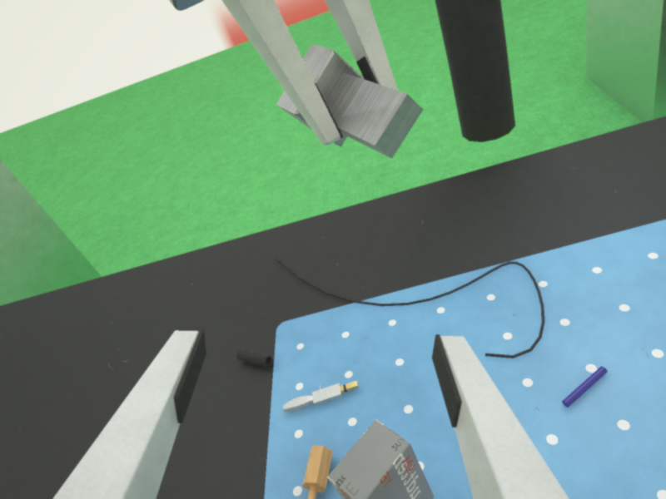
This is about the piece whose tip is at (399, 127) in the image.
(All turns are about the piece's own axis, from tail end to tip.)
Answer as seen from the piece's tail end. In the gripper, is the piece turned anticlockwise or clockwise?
Clockwise
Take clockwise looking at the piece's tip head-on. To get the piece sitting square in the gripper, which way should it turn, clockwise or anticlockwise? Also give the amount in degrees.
Clockwise, 32°
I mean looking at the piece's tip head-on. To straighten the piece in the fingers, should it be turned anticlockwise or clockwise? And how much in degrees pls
Clockwise, 32°
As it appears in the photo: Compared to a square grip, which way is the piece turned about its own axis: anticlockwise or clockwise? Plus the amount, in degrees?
Anticlockwise, 32°
